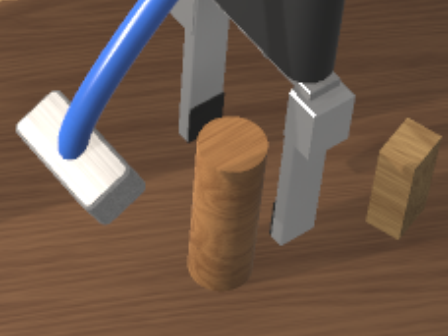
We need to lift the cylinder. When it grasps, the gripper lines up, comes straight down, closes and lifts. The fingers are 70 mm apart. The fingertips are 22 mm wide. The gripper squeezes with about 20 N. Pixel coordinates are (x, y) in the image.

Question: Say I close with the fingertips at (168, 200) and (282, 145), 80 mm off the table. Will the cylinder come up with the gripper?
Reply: Yes.
